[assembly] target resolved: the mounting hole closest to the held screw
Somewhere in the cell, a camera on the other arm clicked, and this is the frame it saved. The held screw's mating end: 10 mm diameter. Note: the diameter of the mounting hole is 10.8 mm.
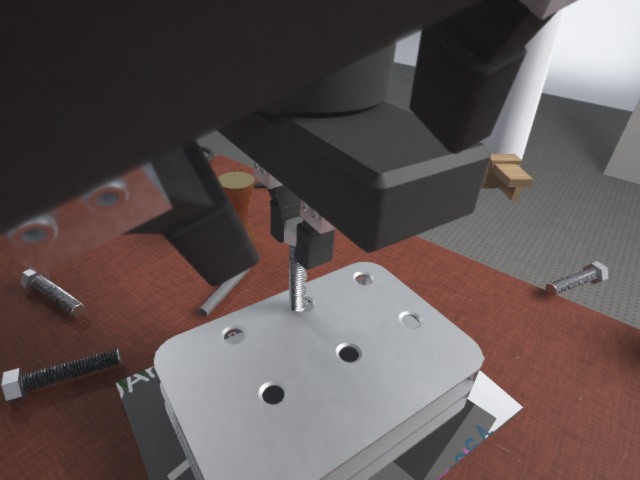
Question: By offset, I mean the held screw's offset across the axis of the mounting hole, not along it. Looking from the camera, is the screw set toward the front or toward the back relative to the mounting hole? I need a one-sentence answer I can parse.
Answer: It is set toward the front.

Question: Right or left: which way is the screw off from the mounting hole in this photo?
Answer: It's off to the left.
